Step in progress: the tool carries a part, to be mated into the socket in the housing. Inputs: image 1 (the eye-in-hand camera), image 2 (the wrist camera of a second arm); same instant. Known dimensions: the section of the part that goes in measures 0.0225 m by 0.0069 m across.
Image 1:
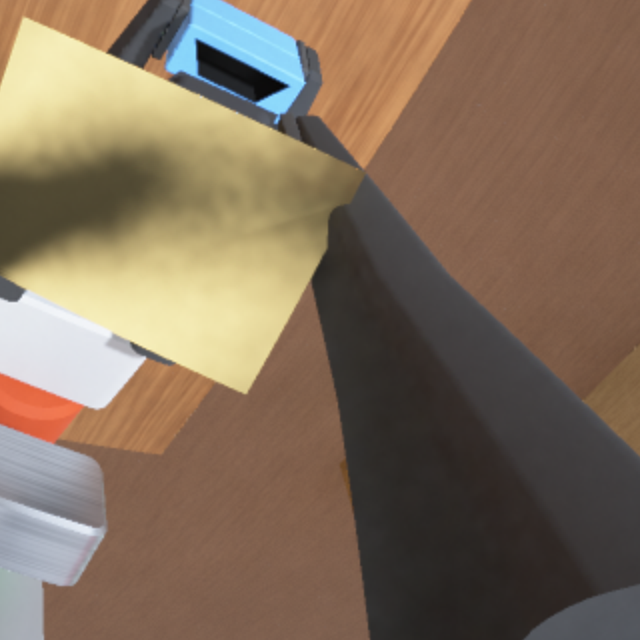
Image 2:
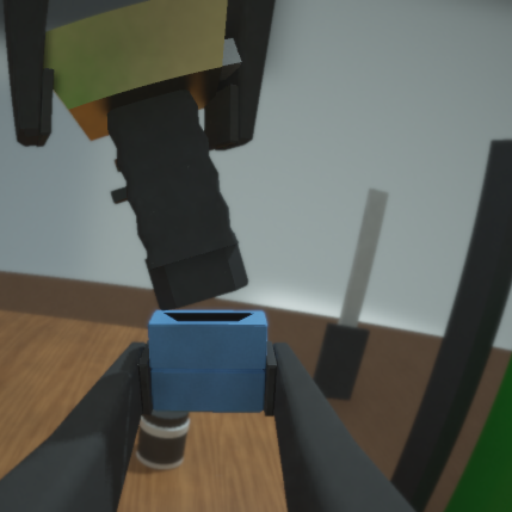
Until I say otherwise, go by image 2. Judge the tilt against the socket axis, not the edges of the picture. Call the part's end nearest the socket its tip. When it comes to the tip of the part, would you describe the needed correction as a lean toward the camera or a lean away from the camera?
Away

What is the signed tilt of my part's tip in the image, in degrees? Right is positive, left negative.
16.0°

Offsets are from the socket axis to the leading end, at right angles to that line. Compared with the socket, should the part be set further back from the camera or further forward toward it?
Further back

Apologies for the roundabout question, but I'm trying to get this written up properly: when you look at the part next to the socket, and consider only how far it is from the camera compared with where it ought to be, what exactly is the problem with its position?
It's too close to the camera
